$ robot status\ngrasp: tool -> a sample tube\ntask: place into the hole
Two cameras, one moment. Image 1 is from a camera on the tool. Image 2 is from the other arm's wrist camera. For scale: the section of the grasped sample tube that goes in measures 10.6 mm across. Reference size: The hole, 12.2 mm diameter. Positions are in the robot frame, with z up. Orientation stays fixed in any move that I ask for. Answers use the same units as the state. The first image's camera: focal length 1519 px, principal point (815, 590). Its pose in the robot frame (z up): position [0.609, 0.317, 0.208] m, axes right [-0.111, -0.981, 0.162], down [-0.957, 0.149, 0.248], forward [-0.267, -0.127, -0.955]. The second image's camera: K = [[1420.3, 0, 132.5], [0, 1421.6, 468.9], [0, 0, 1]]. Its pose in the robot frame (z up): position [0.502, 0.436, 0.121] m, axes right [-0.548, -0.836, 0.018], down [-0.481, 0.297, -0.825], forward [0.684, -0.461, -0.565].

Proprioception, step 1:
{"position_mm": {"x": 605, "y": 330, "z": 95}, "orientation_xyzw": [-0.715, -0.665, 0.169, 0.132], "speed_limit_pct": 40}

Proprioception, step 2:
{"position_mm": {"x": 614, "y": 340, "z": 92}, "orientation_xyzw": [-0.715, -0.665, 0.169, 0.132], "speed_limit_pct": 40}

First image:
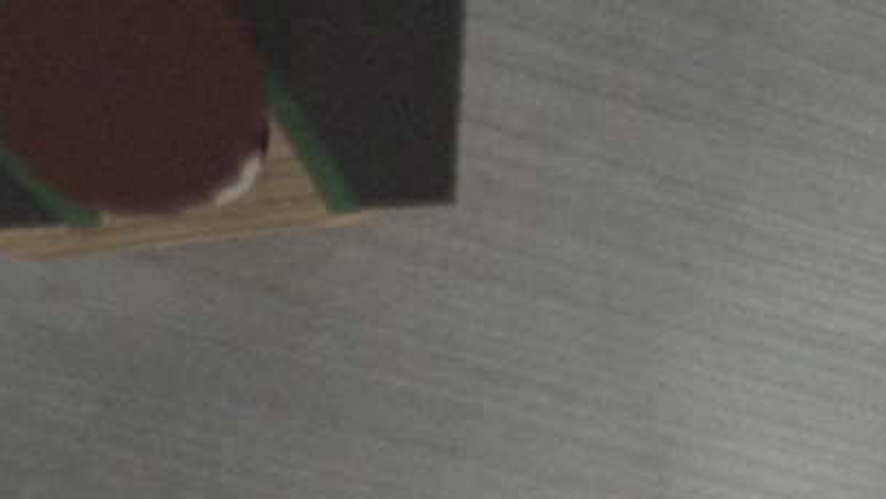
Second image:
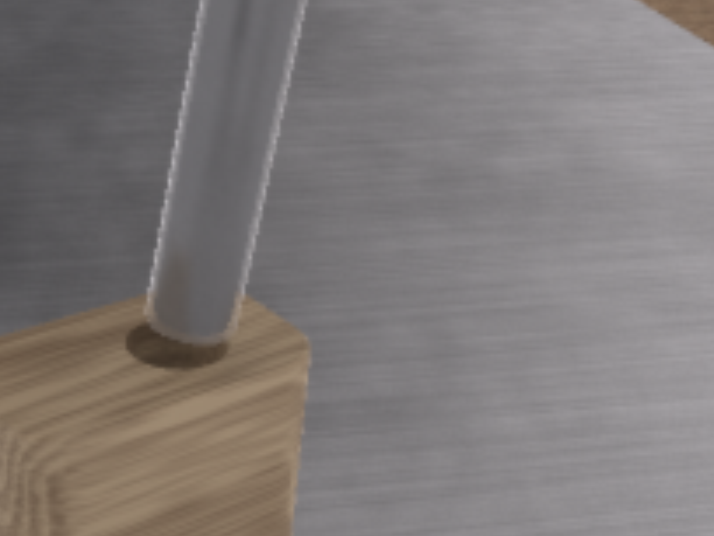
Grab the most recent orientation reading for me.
[-0.715, -0.665, 0.169, 0.132]
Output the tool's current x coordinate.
614
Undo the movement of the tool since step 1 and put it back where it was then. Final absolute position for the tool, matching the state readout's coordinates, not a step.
{"x": 605, "y": 330, "z": 95}
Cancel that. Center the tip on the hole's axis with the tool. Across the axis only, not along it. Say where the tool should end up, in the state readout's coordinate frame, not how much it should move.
{"x": 617, "y": 340, "z": 92}
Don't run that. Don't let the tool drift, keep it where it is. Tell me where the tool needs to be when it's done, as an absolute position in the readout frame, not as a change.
{"x": 614, "y": 340, "z": 92}
